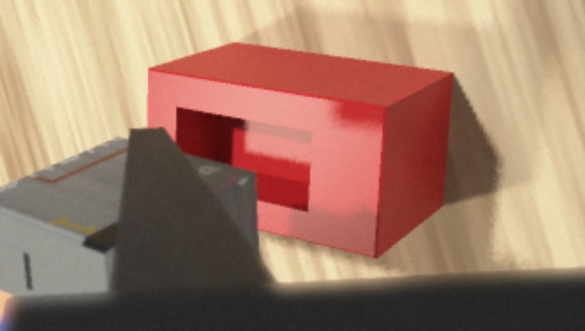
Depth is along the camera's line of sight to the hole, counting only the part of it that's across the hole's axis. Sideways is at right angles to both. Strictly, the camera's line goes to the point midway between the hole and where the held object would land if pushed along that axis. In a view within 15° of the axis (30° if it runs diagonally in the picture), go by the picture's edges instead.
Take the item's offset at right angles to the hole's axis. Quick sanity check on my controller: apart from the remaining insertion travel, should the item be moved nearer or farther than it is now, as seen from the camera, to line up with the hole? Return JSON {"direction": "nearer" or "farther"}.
{"direction": "farther"}
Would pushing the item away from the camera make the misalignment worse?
No
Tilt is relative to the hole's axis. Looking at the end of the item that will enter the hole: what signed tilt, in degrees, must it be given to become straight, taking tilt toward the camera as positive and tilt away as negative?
-11°
